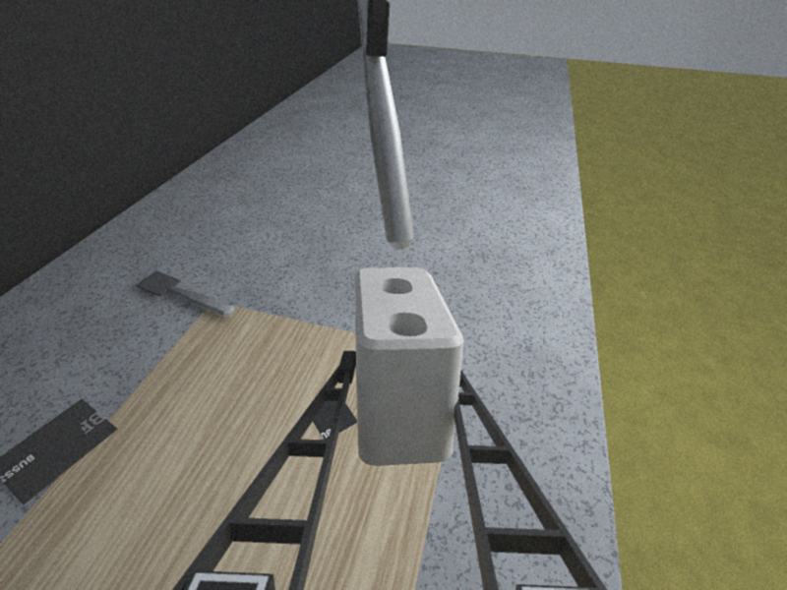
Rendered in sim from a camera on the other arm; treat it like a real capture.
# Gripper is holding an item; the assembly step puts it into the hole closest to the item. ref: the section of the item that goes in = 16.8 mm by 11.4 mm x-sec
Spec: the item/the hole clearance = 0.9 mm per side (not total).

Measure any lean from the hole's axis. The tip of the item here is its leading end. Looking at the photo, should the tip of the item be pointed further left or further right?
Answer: It should be pointed further left.
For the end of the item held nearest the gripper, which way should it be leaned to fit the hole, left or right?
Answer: right
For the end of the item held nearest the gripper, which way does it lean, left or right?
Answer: left
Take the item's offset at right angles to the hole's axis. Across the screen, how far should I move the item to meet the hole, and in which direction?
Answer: 1.3 mm to the left
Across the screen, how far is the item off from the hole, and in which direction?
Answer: 1.3 mm to the right
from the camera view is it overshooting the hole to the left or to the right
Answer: to the right
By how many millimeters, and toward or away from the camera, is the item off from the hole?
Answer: 7.1 mm away from the camera.
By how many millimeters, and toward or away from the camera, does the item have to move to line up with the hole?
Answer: 7.1 mm toward the camera.
